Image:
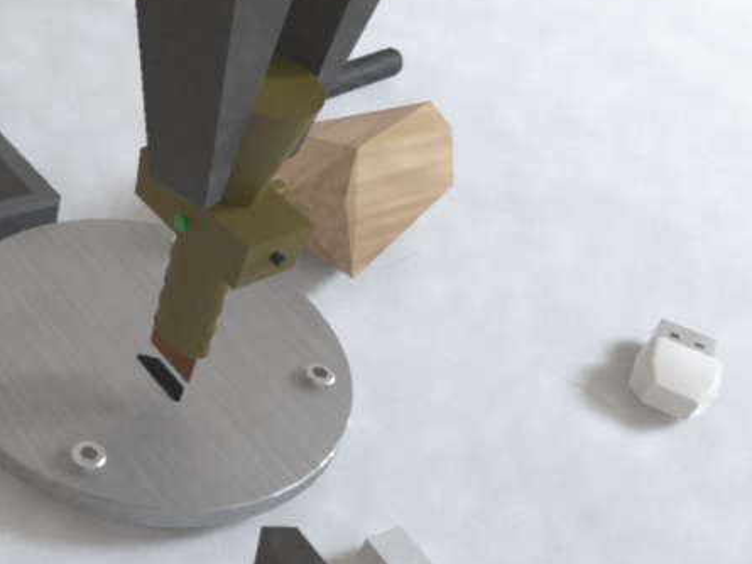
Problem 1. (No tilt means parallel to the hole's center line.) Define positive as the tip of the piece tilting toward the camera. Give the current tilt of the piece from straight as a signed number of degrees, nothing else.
-4.7
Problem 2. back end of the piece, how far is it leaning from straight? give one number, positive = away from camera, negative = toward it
-4.7°
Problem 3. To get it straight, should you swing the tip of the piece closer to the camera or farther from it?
closer
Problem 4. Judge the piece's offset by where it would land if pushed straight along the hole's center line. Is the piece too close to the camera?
Yes.
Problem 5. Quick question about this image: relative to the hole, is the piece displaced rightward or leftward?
It's displaced rightward.
